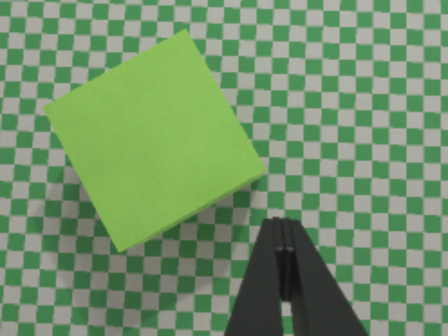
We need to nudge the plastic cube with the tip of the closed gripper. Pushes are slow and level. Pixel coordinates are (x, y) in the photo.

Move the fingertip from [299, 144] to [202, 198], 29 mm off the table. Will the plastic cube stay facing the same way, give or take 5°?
No
